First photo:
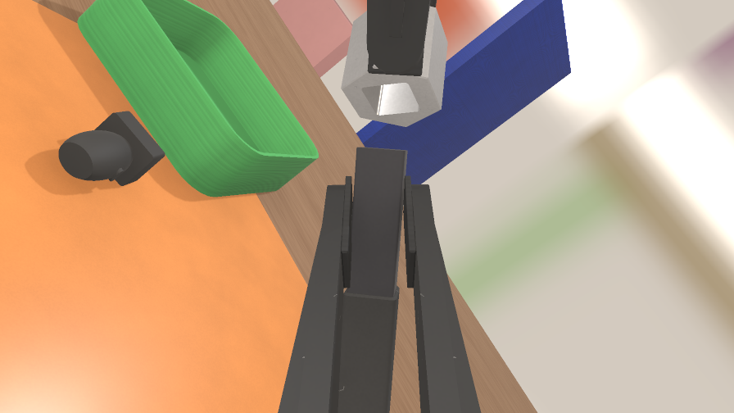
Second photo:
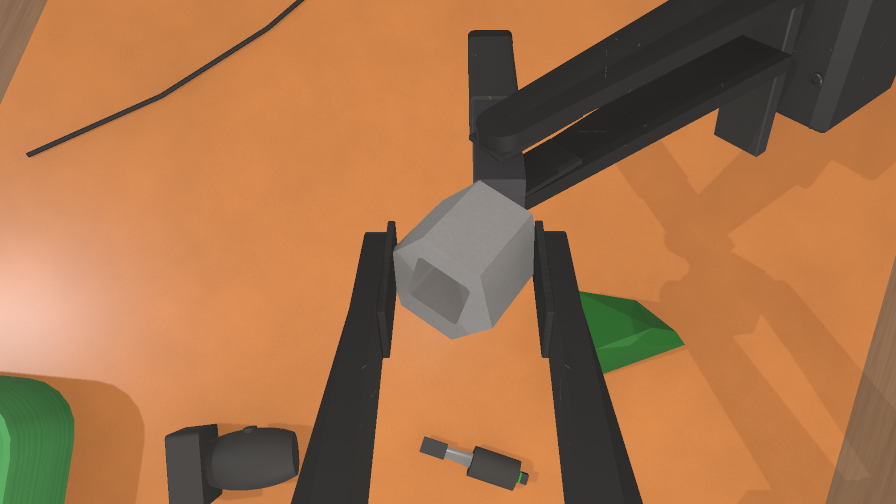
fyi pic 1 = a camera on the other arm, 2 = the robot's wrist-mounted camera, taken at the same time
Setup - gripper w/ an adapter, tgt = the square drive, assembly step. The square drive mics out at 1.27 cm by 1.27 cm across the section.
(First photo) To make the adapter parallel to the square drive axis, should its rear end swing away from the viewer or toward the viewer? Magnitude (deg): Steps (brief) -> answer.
If it were straight, the adapter would be seen about 94° from end-on
It's seen about 125° from end-on
Its rear end leans 125 - 94 = 31° away from the viewer, so its leading end points toward the viewer
Answer: 31° toward
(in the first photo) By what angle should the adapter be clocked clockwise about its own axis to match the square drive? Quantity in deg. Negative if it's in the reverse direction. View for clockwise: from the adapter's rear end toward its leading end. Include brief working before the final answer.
Across its leading end, its midline runs from (350, 104) to (434, 95)
Matched to the square drive, that would run from (347, 96) to (436, 103)
So it's rolled about 17° clockwise
Answer: -17
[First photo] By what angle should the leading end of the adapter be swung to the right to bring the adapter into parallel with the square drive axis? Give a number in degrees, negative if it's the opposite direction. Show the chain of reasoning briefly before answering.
Leading end at (391, 99)
10 mm back along its center line: (395, 69)
If it were straight, that would be at (394, 61)
The difference has a component of 2.1 px to the right
At about 3.68 px/mm, that's 2.1 / 3.68 = 0.6 mm
Its rear end leans asin(0.6 / 10) = 3° that way, so its leading end points to the left
Answer: 3
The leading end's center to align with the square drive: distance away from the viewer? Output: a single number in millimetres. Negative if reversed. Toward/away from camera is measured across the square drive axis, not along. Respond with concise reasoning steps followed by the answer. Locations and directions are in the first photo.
The first photo: leading end at (391, 99), square drive at (382, 148)
The second photo: leading end at (491, 231), square drive at (499, 200)
Let g be the gap along the axis, d the offset away from the first photo's camera, and s the offset to the right in the first photo
s ≈ 1.3 mm
In the first photo it looks 13.2 mm out along the axis: 1.0 g + 0.02 d = 13.2
In the second photo it looks -2.4 mm across the axis (right is positive): -1.0 d - 0.01 s = -2.4
Solving: g = 13.2 mm, d = 2.4 mm
Answer: -2.4
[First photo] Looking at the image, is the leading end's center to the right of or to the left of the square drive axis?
Right
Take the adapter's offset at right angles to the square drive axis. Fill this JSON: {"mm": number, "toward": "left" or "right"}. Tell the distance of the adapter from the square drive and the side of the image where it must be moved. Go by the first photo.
{"mm": 1.3, "toward": "left"}
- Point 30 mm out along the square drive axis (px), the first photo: (391, 33)
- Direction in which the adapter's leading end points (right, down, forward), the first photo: [-0.13, 0.91, -0.39]
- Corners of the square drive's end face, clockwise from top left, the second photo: (474, 179), (526, 179), (523, 219), (473, 220)
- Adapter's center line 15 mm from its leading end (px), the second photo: (457, 268)
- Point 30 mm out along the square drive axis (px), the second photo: (504, 285)
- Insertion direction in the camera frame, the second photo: [0.01, -0.68, 0.74]
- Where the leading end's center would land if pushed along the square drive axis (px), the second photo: (489, 196)
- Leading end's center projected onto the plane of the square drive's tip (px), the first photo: (387, 149)
